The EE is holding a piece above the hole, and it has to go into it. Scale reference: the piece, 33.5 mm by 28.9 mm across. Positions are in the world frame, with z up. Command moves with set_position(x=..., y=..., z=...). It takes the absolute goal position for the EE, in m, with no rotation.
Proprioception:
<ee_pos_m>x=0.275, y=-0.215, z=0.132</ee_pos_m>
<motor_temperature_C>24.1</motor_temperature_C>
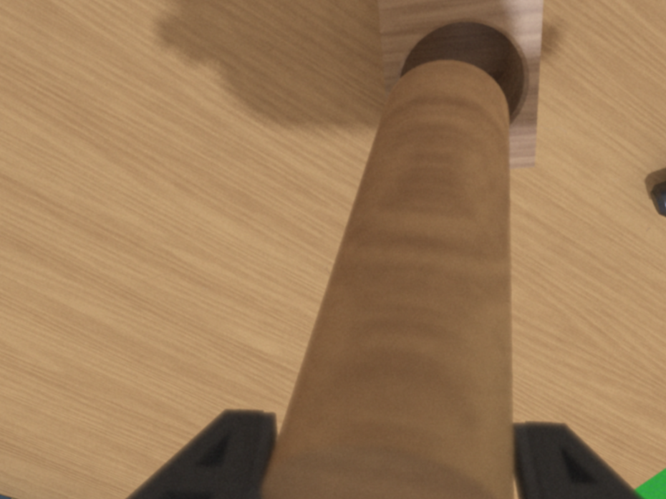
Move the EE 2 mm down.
set_position(x=0.275, y=-0.215, z=0.130)
